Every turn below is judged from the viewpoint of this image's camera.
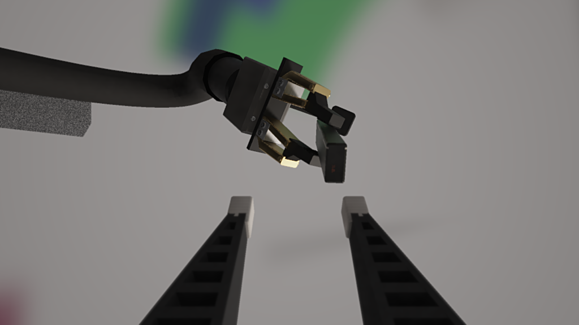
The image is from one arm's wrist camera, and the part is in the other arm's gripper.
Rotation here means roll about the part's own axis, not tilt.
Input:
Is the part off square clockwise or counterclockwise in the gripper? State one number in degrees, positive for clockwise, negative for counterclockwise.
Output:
-22
